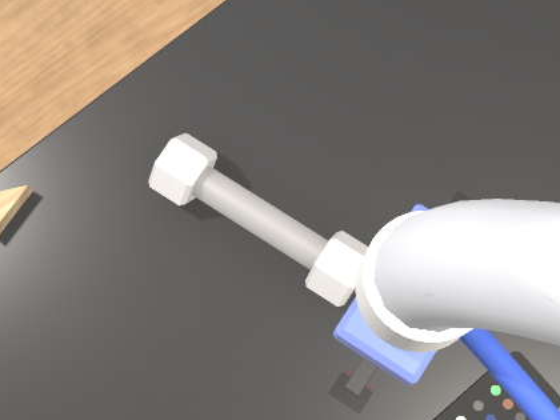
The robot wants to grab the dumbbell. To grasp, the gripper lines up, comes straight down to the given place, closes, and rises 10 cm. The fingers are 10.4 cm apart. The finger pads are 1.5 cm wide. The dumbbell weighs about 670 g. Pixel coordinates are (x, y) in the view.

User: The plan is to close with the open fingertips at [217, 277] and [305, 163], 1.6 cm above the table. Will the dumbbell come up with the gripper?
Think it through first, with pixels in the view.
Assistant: Way in: clear.
The fingers overlap it by 1.7 cm from their tips.
Width at the pads: 2.4 cm
Once gripped, the pads press on it head-on.
Weight: about 670 g
Center of mass: [260, 218], 0.1 cm horizontally from the middle of where it's gripped
The pads can hold that.
Answer: Yes
